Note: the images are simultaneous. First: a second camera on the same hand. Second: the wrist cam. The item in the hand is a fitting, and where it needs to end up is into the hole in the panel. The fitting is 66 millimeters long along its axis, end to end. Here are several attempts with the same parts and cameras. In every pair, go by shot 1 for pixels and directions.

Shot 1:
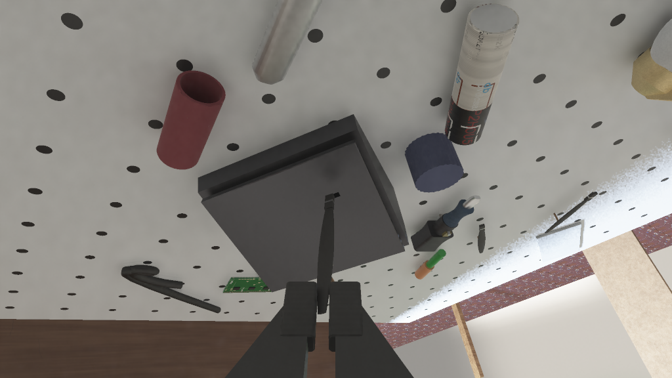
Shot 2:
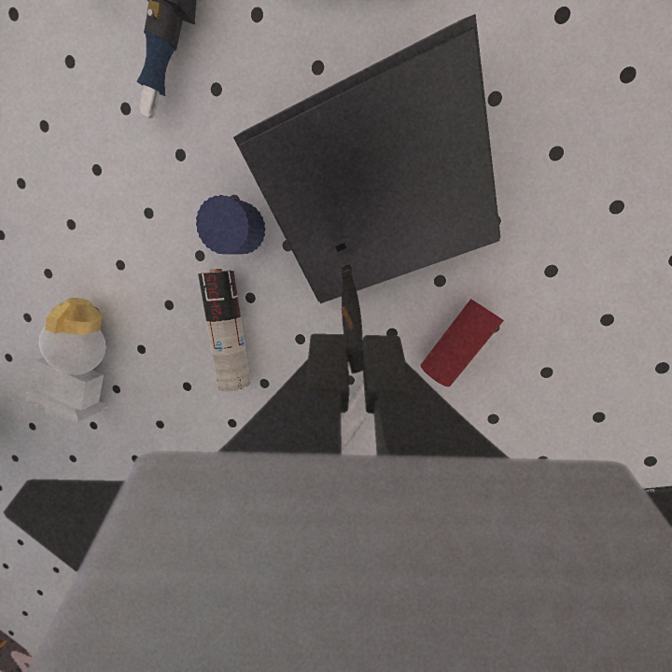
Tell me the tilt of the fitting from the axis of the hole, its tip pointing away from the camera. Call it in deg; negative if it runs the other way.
-2

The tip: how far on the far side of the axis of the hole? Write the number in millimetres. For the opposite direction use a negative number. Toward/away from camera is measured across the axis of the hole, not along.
-5.5

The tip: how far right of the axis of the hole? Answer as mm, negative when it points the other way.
-2.7
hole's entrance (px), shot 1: (335, 195)

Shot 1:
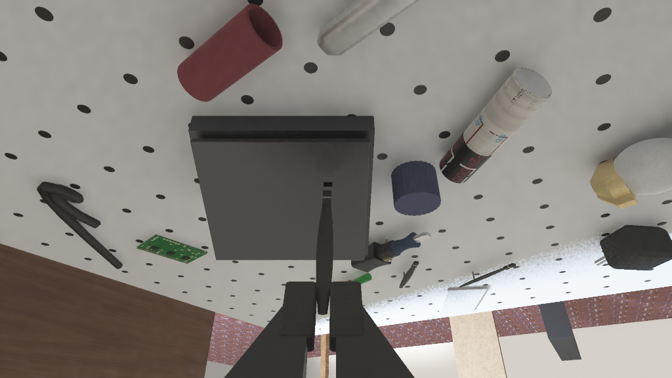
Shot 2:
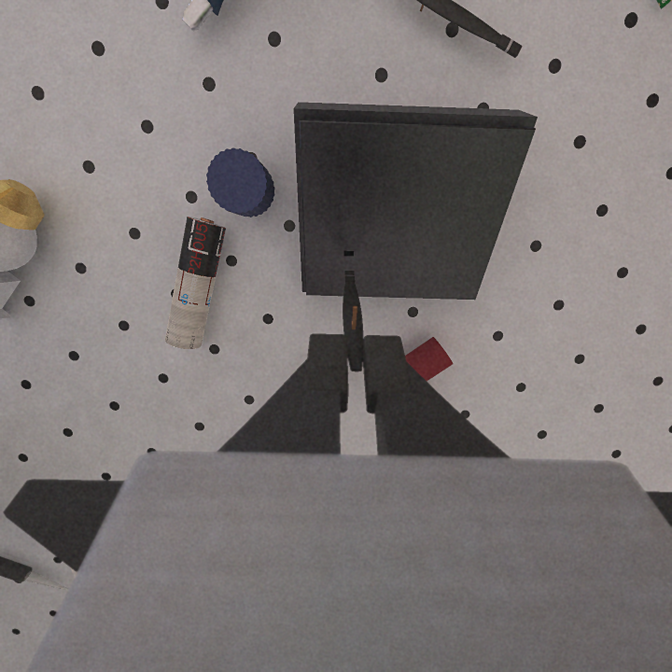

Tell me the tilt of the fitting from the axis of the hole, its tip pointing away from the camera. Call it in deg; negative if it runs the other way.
-7

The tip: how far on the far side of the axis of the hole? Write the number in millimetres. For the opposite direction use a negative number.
-3.0

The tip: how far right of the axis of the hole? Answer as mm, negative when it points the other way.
-0.2
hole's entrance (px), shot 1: (327, 184)

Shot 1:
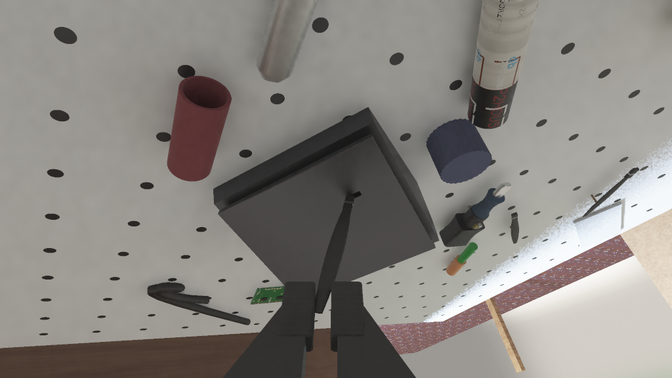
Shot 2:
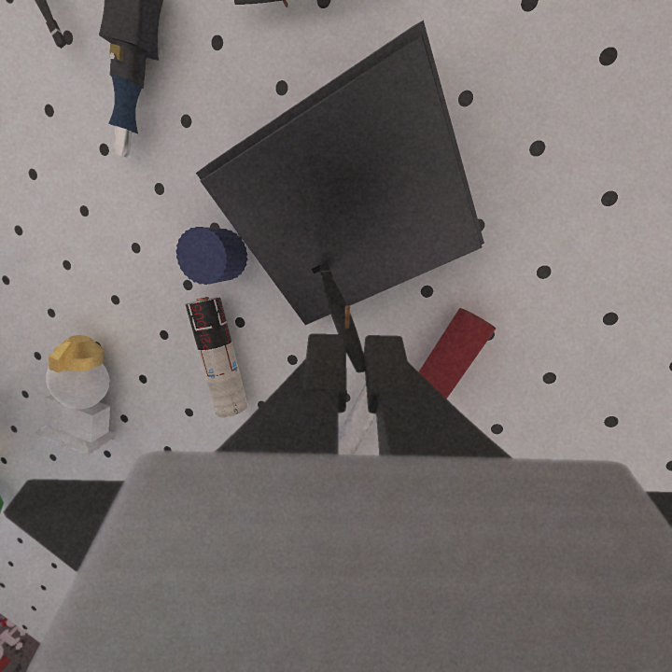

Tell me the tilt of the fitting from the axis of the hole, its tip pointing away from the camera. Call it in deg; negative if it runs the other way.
-1

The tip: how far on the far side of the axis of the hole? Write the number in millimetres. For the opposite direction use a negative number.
0.8

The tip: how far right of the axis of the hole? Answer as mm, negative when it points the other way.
-2.9
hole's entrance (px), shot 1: (356, 194)

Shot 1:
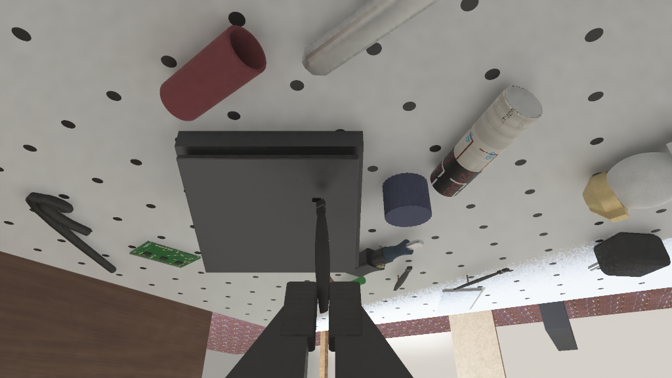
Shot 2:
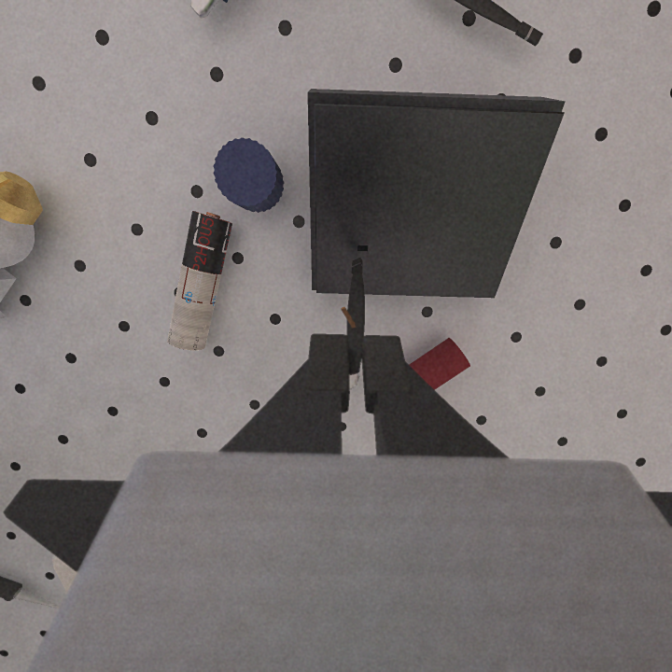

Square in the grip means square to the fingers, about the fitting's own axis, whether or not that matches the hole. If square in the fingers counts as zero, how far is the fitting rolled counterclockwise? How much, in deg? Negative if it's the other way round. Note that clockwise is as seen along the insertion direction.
29

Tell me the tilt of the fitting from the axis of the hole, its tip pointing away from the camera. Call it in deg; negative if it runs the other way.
1

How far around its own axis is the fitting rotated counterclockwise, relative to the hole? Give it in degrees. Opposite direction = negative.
29

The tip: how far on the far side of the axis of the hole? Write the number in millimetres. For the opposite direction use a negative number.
-3.3

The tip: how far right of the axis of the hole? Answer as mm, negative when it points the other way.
2.1
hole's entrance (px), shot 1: (316, 200)

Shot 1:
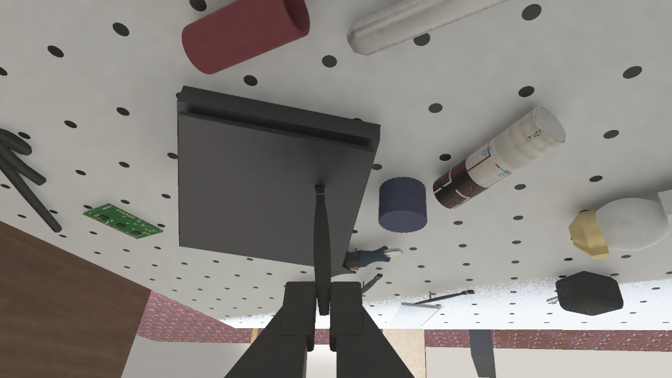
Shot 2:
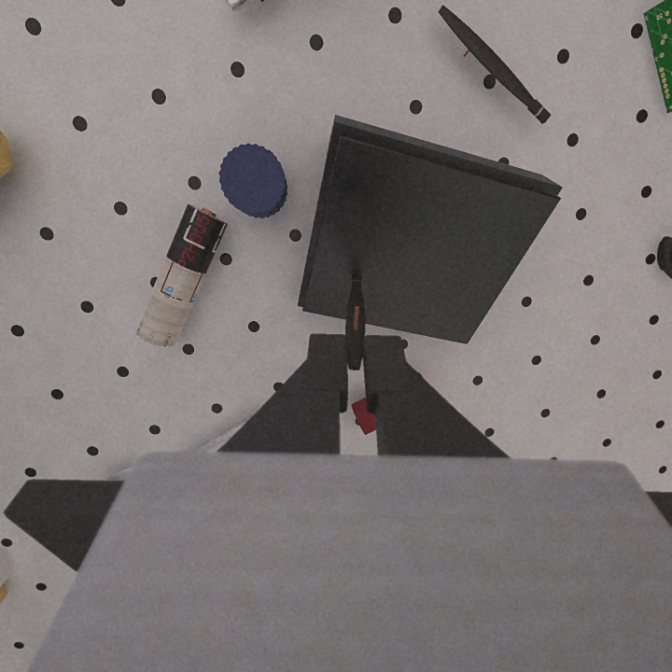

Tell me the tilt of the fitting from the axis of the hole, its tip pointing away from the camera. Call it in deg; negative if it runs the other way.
-8

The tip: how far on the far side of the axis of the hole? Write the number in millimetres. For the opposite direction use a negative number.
0.1

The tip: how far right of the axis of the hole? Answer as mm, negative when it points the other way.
0.1
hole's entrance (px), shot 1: (319, 187)
